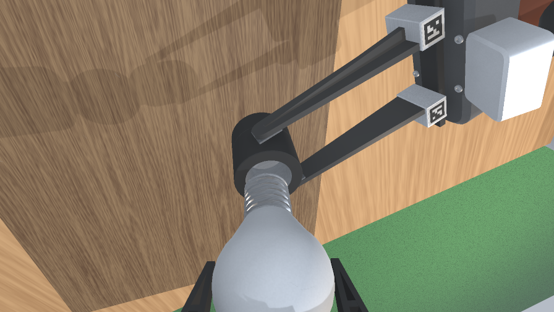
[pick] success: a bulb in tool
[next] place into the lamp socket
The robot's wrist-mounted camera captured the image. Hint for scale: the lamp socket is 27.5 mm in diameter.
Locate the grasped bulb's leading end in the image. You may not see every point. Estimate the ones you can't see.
(266, 188)

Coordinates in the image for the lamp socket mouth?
(268, 179)

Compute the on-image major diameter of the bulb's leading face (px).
40 px

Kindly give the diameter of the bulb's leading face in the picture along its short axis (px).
29 px

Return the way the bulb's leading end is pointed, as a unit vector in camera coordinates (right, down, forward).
[-0.08, -0.61, 0.79]

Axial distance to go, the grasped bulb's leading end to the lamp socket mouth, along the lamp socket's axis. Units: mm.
4 mm

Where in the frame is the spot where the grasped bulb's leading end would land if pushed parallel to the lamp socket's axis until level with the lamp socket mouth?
(265, 183)

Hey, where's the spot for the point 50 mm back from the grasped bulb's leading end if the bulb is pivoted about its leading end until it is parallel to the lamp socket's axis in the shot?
(280, 265)

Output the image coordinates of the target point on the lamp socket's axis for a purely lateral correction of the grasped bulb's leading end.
(269, 184)

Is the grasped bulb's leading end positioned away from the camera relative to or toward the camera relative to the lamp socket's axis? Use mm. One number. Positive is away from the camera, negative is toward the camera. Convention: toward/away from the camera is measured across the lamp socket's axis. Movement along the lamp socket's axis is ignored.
+3

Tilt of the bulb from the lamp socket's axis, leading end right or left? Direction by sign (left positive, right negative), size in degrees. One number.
-4

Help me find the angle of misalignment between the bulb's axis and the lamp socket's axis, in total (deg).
4°
